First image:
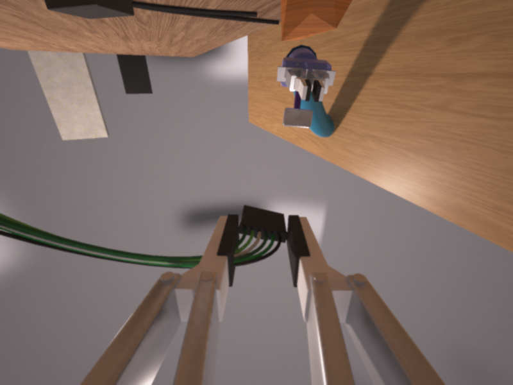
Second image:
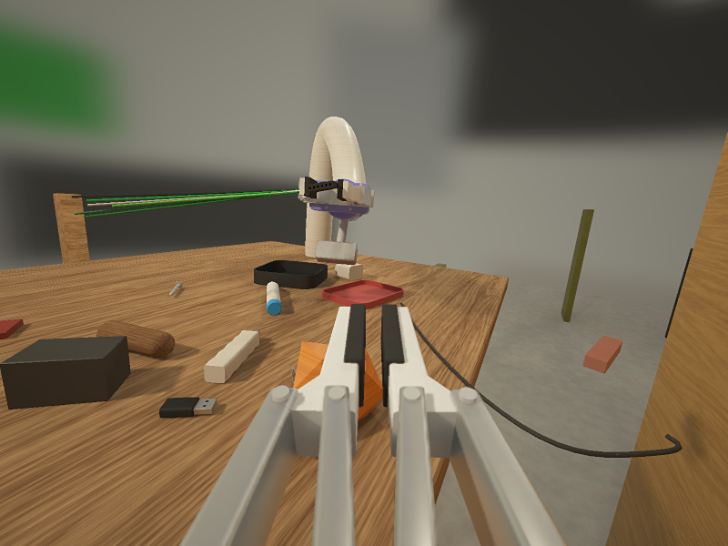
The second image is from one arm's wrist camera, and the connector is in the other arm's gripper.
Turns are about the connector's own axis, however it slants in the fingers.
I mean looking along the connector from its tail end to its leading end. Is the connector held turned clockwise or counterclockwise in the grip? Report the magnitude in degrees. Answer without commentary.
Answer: clockwise, 14°

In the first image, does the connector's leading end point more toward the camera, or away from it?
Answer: away

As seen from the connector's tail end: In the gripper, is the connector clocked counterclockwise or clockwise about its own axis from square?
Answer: clockwise

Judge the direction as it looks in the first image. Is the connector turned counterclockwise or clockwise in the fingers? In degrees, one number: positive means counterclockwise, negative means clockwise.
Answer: -14

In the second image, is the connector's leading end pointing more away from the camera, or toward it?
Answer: toward
